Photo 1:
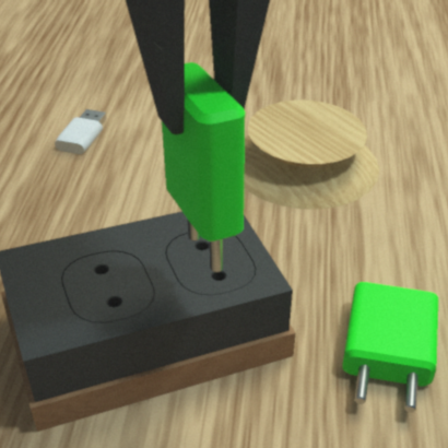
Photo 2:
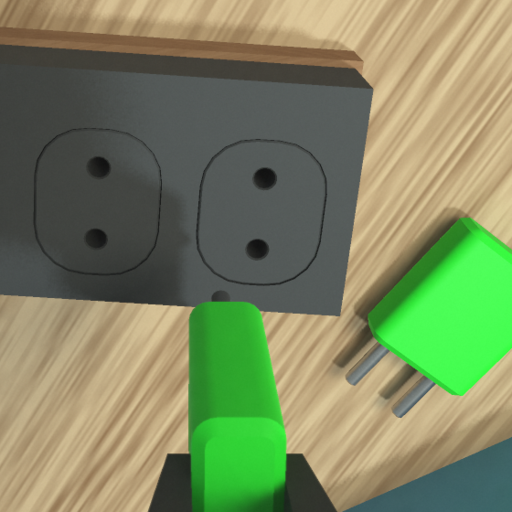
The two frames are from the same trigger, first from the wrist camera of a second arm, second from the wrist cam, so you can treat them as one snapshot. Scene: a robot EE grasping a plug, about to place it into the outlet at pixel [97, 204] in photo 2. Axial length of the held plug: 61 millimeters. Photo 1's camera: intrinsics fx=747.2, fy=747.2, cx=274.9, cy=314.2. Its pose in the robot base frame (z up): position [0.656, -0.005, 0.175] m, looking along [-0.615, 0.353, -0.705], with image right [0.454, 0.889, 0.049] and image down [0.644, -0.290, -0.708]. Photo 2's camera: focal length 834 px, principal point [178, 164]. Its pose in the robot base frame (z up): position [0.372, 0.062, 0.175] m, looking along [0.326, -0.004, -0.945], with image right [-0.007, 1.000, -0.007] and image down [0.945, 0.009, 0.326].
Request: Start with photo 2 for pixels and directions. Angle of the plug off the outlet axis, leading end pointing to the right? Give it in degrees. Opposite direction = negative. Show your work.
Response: Leading end at [220, 335]
50 mm back along its center line: [233, 477]
If it were straight, that would be at [231, 486]
The difference has a component of 1.2 px to the right
At about 5.78 px/mm, that's 1.2 / 5.78 = 0.2 mm
Its back end leans asin(0.2 / 50) = 0° that way
So: 0
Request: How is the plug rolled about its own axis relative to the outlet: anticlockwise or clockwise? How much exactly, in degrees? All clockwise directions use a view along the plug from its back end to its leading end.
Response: Anticlockwise, 4°
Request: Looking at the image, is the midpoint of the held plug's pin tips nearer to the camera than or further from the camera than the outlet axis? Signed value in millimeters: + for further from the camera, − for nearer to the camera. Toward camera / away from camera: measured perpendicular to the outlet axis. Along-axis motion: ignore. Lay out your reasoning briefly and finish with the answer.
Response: Photo 2: leading end at [220, 335], outlet at [97, 204]
Photo 1: leading end at [205, 253], outlet at [107, 285]
Let g be the gap along the axis, d the offset away from photo 2's camera, and s the offset to the right in photo 2
s ≈ 31.5 mm
In photo 2 it looks 22.1 mm out along the axis: 0.38 g + 0.91 d - 0.18 s = 22.1
In photo 1 it looks 6.6 mm out along the axis: 0.74 g - 0.66 d + 0.1 s = 6.6
Solving: g = 23.2 mm, d = 20.8 mm
So: 20.8
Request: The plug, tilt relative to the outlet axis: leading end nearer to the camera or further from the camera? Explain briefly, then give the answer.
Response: If it were straight, the plug would be seen about 31° from end-on
It's seen about 29° from end-on
Its back end leans 31 - 29 = 2° nearer to the camera, so its leading end points further from the camera
So: Further
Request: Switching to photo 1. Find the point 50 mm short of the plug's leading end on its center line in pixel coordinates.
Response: [201, 122]
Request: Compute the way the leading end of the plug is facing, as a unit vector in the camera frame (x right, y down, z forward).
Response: [-0.04, 0.73, 0.68]
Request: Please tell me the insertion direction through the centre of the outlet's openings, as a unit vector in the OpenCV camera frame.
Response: [-0.05, 0.71, 0.70]
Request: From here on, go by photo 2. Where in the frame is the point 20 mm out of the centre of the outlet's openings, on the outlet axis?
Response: [88, 237]
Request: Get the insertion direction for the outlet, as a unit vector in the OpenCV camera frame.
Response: [0.01, -0.33, 0.95]
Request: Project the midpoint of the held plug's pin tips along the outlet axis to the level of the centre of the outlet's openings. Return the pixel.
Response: [216, 288]
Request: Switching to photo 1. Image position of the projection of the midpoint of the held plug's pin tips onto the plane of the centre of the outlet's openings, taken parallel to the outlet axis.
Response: [206, 301]
